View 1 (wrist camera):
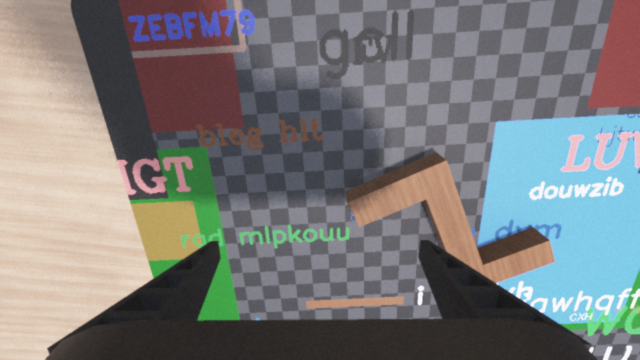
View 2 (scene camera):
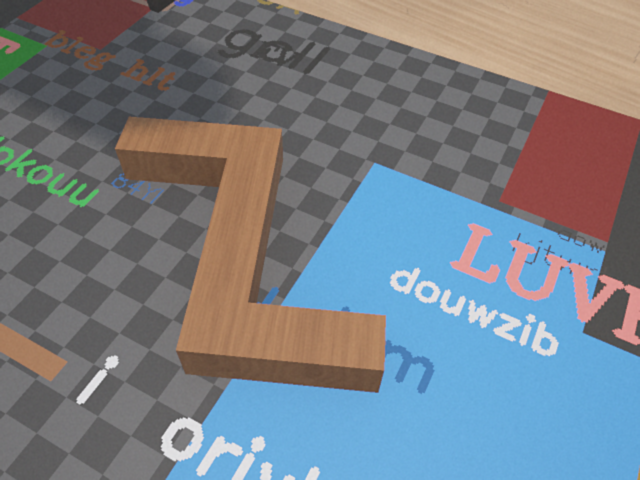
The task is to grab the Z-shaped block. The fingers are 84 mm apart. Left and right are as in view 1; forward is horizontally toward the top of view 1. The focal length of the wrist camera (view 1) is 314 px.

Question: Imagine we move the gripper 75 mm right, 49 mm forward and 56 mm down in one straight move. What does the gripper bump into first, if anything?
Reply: Nothing
